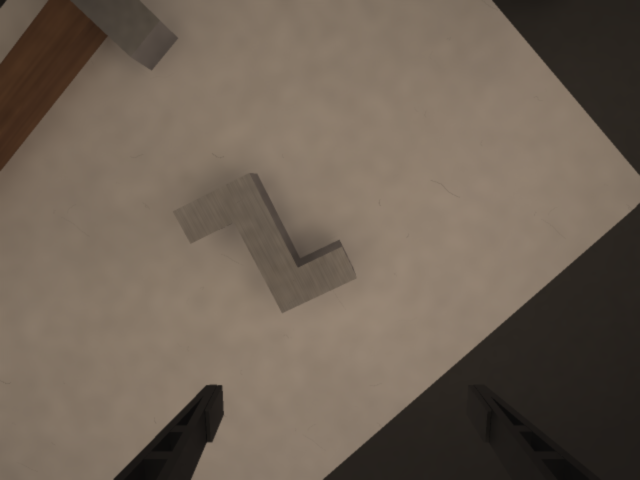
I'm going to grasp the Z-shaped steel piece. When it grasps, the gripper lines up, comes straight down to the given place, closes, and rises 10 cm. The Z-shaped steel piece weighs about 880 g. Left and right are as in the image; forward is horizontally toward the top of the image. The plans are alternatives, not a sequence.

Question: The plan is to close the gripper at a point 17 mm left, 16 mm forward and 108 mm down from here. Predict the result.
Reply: It slips out as the fingers close.

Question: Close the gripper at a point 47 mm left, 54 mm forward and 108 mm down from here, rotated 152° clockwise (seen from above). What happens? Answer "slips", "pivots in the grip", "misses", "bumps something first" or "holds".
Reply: holds

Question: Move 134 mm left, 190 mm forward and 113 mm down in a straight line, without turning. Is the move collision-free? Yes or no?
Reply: No

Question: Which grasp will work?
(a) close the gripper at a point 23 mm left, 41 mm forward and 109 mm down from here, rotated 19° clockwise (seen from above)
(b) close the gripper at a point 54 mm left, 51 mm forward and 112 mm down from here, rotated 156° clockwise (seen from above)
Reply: (b)

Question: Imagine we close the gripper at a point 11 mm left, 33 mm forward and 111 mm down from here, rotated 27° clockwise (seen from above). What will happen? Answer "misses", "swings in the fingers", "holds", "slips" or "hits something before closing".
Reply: hits something before closing

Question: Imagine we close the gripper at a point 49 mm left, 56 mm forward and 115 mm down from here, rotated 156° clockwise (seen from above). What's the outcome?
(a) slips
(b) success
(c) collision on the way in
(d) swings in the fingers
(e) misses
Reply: b

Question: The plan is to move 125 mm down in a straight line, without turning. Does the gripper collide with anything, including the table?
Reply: Yes
